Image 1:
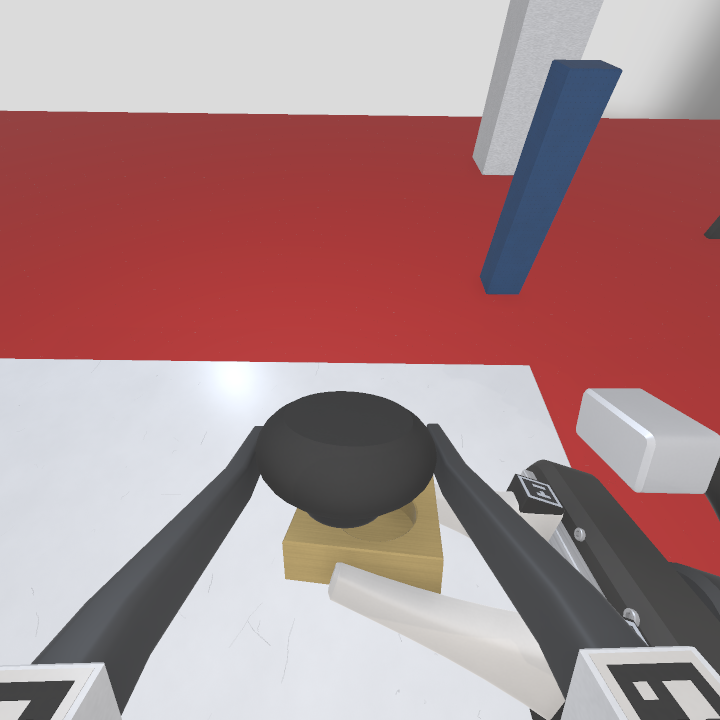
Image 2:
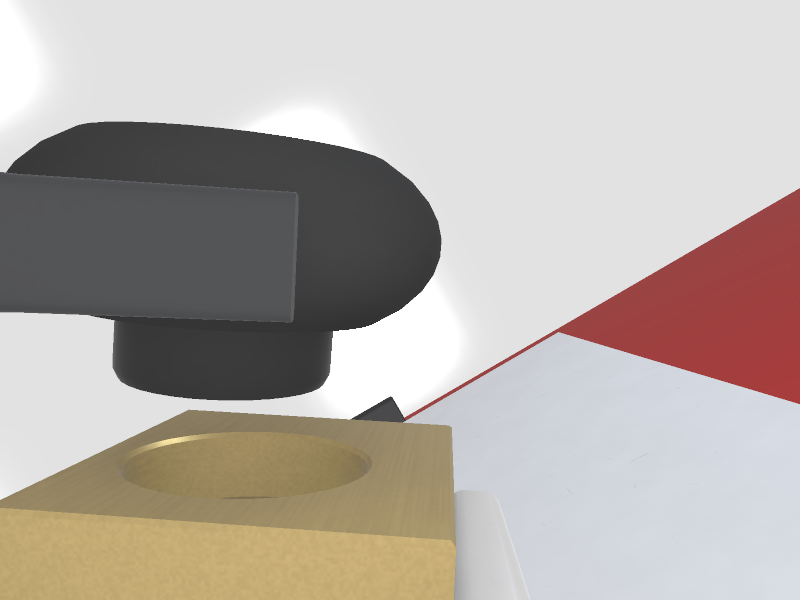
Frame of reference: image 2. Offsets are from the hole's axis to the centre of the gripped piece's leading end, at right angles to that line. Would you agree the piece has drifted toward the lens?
No
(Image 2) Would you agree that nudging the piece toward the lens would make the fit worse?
No
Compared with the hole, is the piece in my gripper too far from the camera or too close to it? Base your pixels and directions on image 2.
It's too far from the camera.
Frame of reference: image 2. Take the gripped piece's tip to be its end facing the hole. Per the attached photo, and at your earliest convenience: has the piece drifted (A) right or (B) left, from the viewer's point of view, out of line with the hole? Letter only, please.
B
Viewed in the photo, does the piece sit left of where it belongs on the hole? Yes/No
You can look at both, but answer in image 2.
Yes
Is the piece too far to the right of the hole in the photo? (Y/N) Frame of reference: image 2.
N
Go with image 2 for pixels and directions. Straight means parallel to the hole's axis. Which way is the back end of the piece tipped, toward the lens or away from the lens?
Toward the lens
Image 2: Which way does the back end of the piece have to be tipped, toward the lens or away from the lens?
Away from the lens
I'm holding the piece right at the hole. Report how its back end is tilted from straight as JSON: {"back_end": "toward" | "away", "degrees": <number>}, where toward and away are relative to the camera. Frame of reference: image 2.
{"back_end": "toward", "degrees": 4}
